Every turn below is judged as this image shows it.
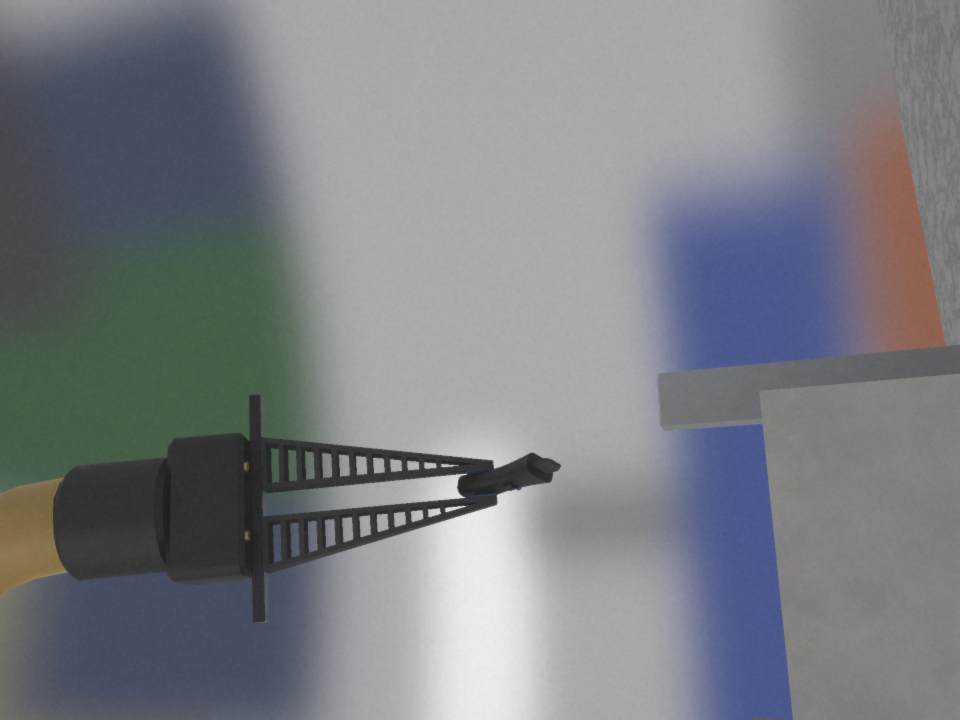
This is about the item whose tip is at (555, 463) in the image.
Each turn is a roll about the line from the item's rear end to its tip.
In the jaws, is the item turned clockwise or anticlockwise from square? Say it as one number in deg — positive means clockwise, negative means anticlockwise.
20
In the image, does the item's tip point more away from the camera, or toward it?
Toward
